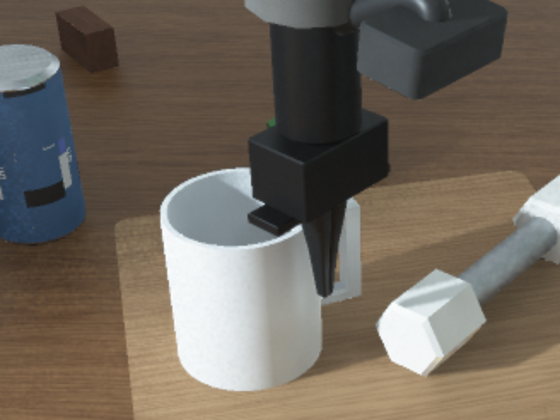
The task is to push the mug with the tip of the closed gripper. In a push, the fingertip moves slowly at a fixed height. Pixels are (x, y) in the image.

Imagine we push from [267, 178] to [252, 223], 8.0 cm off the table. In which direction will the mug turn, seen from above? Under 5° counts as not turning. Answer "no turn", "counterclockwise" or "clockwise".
no turn
